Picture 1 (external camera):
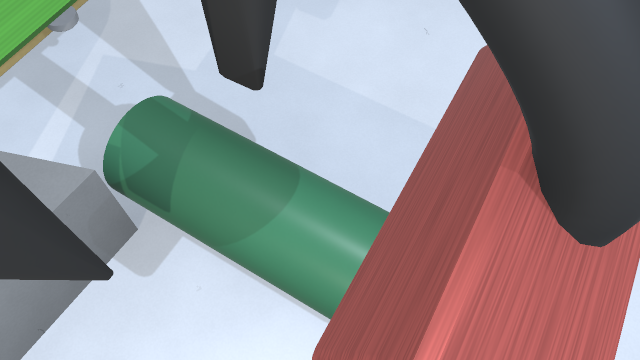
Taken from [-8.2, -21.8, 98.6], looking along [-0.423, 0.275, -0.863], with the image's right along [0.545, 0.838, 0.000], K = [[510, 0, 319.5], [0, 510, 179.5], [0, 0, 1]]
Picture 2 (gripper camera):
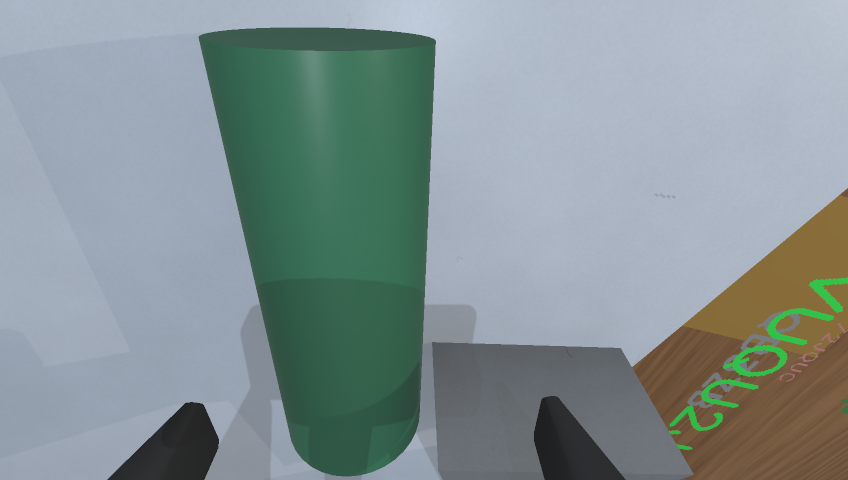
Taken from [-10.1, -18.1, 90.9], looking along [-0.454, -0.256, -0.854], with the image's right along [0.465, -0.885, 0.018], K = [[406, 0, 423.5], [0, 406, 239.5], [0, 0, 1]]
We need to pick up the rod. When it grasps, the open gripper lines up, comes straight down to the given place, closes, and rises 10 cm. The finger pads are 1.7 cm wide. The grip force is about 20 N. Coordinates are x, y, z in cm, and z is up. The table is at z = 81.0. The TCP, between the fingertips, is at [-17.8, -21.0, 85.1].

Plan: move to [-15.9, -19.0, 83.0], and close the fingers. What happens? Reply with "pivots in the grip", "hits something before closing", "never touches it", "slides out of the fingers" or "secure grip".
secure grip

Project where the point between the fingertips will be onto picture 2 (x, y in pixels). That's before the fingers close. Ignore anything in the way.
[340, 271]

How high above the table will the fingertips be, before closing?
2.0 cm
